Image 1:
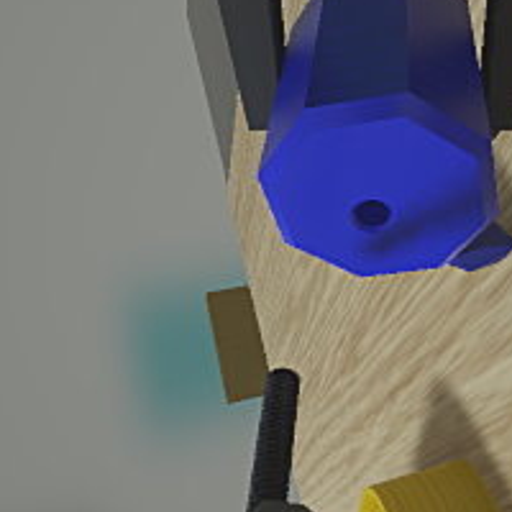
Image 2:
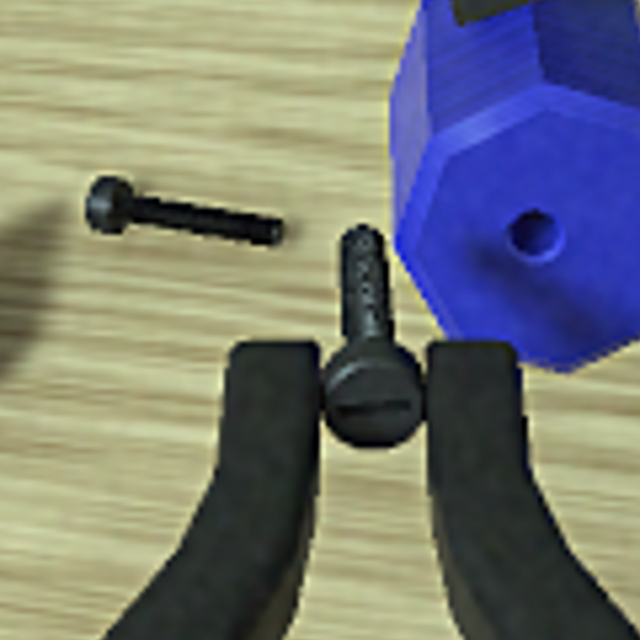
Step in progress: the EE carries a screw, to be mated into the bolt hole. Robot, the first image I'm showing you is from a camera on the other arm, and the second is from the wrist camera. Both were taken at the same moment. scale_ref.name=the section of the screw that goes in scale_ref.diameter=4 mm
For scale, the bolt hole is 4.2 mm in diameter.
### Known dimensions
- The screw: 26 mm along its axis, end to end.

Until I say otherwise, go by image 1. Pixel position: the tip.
(283, 377)

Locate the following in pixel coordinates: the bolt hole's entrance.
(372, 216)

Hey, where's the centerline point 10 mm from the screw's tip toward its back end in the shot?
(273, 457)

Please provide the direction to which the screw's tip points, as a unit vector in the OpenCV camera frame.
[0.00, -0.67, 0.74]

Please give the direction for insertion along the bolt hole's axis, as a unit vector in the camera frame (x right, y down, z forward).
[0.01, -0.70, 0.72]

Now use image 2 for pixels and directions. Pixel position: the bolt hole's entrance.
(535, 236)

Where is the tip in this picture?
(362, 245)

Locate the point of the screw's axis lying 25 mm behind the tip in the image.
(373, 403)

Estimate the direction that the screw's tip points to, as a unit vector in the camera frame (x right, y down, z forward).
[-0.04, -0.36, 0.93]

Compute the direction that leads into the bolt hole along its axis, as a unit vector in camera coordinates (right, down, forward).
[0.00, -0.36, 0.93]

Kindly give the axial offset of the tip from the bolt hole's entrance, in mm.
13 mm

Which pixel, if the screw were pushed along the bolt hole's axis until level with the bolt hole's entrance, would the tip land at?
(362, 175)

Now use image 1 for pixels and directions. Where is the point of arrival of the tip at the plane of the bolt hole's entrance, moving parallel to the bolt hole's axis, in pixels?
(296, 287)

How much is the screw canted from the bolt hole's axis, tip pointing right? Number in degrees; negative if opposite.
-1

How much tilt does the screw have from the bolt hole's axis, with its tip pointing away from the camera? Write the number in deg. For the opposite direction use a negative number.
+2

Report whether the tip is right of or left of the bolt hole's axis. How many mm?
left, 8 mm

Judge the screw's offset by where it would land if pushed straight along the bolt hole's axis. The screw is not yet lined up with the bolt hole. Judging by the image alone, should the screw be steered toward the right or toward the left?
Toward the right

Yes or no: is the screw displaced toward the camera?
No

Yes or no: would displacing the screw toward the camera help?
Yes
